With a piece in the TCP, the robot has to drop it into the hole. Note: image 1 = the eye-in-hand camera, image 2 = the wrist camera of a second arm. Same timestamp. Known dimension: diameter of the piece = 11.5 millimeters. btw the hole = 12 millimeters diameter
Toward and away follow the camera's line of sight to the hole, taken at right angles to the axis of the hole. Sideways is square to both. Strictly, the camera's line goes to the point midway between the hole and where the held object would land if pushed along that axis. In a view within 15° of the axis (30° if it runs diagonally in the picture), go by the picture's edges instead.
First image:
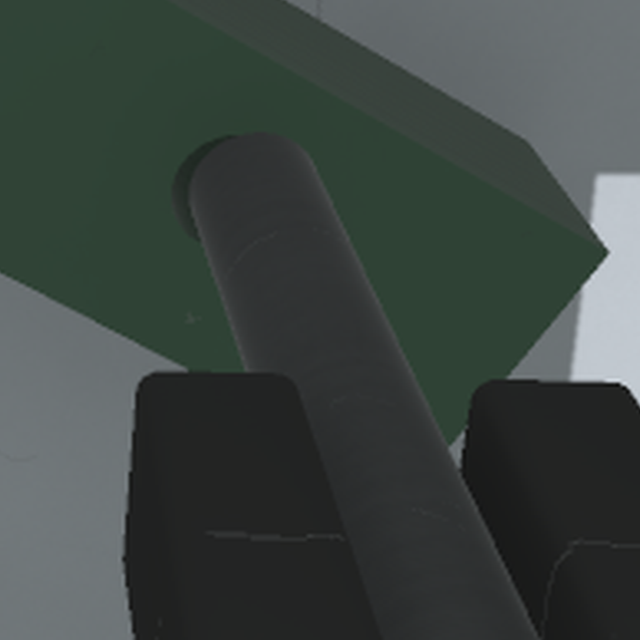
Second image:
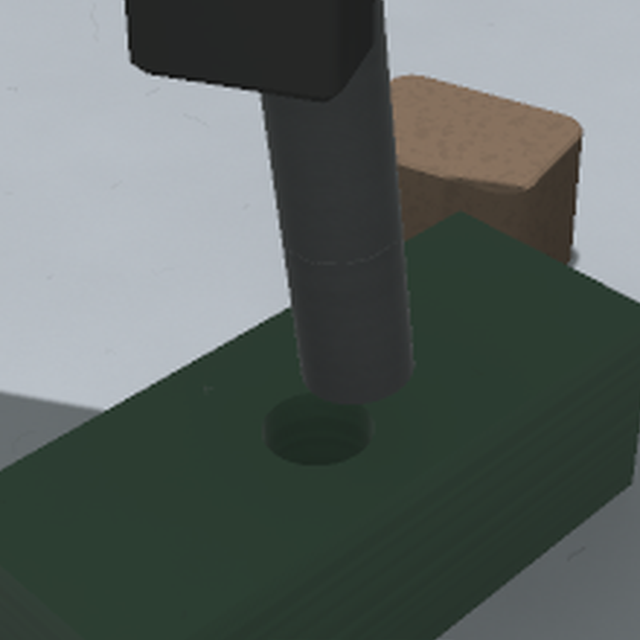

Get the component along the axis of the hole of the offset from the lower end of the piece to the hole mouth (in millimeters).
9.1 mm
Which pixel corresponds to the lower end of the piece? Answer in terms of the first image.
[253, 189]
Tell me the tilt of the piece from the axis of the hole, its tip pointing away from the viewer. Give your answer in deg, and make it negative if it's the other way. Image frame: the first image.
-4.6
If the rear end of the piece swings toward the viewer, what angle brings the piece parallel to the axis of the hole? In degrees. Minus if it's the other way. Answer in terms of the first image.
+4.6
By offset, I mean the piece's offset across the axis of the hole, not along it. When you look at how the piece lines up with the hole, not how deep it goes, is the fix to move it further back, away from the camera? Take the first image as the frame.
Yes
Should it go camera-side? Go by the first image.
No.
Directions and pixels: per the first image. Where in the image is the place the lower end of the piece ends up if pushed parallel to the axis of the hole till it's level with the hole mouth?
[237, 149]
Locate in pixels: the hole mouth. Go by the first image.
[234, 193]
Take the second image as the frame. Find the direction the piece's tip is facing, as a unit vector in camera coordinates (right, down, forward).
[0.07, 0.76, 0.64]
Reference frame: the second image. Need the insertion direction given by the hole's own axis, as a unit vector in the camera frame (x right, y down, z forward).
[-0.01, 0.78, 0.62]
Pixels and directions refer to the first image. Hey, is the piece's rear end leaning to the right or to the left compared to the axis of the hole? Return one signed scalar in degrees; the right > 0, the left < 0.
+0.7
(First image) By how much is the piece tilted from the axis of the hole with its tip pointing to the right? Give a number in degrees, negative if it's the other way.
-0.7
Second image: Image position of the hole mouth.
[317, 428]
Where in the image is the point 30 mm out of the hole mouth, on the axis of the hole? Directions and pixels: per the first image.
[289, 349]
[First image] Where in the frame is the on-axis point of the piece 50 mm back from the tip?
[399, 552]
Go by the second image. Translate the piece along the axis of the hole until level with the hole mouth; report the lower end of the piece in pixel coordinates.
[358, 435]
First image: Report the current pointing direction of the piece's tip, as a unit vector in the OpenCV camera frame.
[-0.05, -0.51, 0.86]
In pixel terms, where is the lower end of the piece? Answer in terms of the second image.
[357, 367]
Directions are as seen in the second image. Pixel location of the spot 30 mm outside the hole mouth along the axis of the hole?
[308, 184]
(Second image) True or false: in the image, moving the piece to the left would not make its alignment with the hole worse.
True
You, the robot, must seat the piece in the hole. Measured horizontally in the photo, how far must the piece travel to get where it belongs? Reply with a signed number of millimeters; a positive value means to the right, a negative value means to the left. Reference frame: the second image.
-4.3 mm
